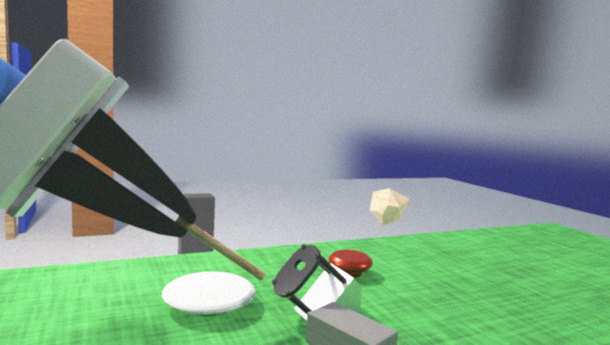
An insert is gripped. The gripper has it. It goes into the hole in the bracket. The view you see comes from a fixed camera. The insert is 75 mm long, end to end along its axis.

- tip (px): (262, 276)
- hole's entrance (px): (299, 264)
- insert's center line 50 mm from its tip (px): (206, 238)
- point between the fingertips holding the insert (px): (190, 227)
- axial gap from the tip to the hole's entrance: 16 mm
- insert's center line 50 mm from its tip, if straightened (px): (215, 237)
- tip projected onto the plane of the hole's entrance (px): (275, 287)

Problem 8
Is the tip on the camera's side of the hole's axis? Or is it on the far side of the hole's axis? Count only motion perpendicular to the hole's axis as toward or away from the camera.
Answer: far side

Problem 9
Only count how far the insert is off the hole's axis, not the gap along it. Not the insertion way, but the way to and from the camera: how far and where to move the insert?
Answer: 5 mm closer to the camera

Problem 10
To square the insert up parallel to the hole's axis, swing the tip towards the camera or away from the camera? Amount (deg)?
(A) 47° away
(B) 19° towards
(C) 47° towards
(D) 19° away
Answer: D

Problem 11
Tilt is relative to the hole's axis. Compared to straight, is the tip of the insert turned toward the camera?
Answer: Yes

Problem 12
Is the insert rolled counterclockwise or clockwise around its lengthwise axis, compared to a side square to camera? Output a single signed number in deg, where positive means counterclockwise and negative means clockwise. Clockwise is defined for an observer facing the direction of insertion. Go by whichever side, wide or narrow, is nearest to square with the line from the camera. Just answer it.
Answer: -4

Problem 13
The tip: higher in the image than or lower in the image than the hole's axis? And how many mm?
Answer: lower, 25 mm
